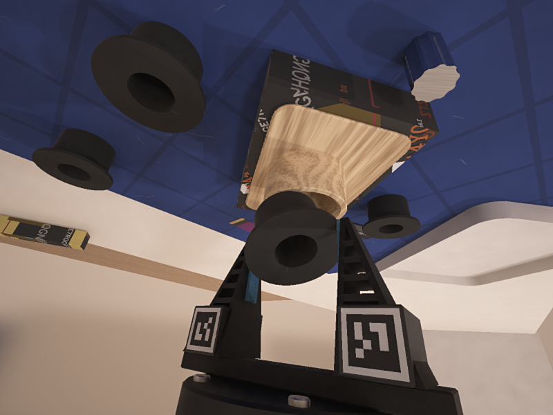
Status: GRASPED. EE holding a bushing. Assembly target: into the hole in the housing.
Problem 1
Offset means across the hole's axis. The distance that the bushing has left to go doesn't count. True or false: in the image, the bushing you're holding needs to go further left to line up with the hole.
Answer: False
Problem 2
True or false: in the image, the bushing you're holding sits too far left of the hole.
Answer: True
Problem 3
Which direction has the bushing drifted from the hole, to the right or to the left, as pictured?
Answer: It has drifted to the left.
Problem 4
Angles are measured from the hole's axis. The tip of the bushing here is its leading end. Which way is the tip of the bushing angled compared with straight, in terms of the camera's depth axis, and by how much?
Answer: Away from the camera, 27.0°
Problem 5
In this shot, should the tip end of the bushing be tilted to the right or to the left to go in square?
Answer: It should be tilted to the right.
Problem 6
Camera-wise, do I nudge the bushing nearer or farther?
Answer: farther
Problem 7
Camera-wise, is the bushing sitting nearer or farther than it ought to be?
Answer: nearer
